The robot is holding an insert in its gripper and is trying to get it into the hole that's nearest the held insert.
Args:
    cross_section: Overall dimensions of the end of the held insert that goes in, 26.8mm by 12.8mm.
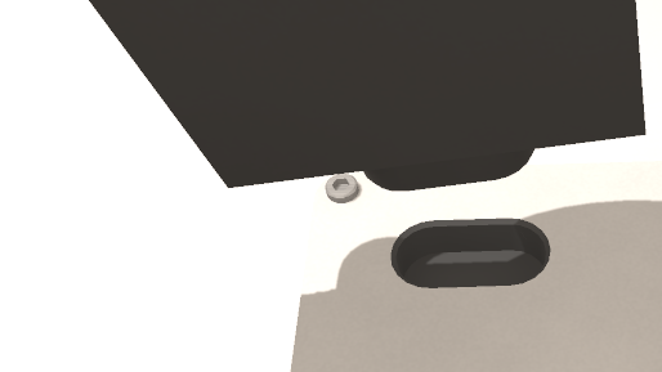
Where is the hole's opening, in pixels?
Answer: (470, 252)
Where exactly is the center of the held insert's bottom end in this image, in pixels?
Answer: (450, 154)
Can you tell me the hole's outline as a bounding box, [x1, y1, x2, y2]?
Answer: [395, 221, 545, 284]
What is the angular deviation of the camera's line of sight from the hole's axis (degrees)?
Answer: 38 deg
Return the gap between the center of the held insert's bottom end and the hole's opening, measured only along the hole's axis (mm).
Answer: 32.9 mm
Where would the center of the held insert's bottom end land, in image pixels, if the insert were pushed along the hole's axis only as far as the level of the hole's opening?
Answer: (471, 282)
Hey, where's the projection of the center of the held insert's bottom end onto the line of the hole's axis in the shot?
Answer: (450, 121)
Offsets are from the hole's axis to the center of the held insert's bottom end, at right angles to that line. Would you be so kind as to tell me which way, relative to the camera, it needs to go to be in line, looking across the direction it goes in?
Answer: Away from the camera
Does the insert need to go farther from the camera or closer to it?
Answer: Farther from the camera, by 6.9 mm.
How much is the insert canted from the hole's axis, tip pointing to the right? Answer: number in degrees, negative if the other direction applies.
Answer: 8
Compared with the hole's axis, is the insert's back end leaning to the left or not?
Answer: Yes
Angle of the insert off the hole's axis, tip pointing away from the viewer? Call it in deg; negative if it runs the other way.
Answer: 0
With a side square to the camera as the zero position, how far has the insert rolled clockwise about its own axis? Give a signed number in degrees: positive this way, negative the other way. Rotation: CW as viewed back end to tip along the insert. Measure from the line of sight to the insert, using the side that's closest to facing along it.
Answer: 16
